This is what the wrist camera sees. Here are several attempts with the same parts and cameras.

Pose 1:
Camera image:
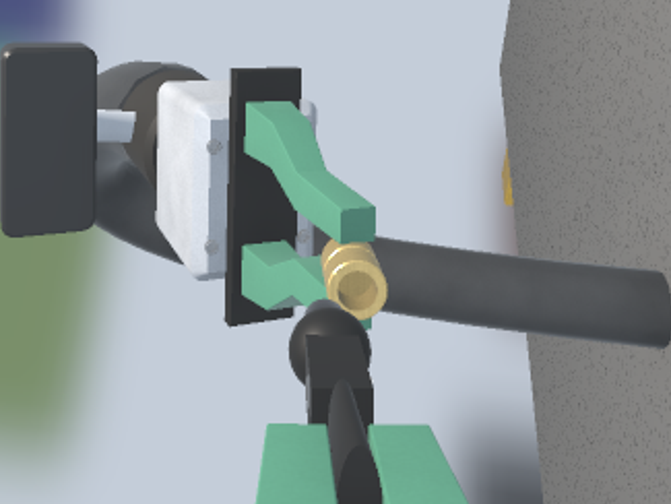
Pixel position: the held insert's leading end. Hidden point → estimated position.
(324, 318)

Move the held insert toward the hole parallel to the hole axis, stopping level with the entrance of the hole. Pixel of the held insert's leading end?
(320, 294)

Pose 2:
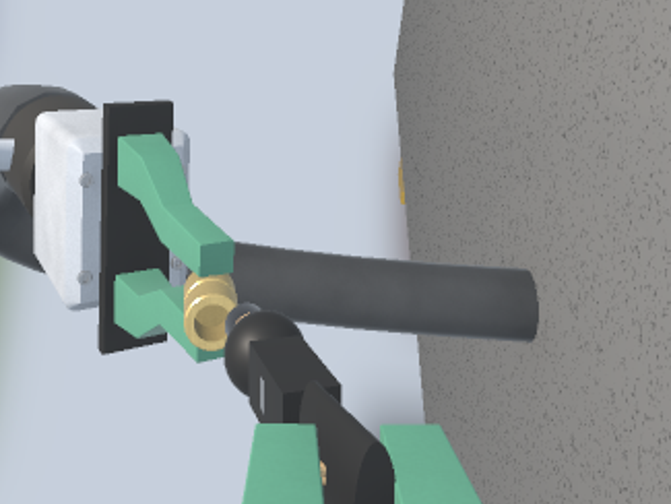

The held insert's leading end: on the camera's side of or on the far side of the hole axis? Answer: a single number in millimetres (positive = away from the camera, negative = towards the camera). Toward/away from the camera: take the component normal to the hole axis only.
-10

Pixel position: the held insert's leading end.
(244, 323)

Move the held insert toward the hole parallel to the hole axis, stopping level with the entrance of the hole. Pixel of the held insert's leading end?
(234, 277)
